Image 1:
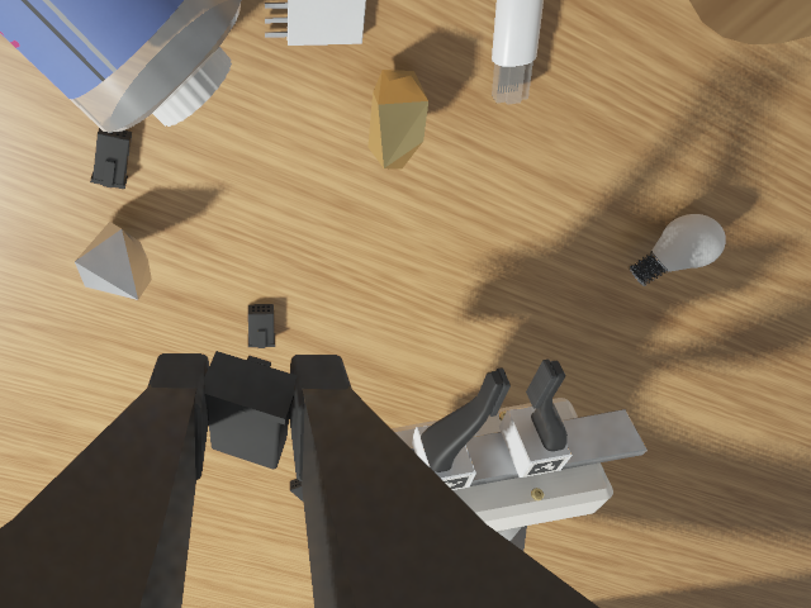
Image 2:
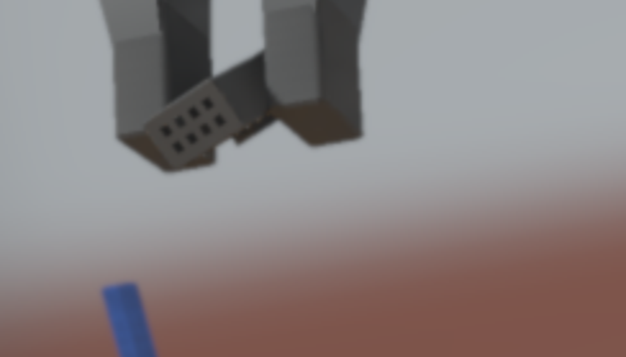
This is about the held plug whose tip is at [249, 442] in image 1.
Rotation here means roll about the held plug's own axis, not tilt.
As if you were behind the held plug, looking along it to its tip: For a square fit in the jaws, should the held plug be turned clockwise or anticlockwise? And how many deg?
19° anticlockwise

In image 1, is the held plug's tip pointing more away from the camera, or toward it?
Away

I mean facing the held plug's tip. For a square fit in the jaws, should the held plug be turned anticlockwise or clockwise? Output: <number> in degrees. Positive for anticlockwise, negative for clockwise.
-19

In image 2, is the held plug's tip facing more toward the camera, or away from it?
Toward

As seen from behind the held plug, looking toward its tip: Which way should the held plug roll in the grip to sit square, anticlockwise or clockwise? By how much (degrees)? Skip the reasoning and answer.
19° anticlockwise

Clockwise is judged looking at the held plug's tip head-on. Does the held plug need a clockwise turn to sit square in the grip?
Yes
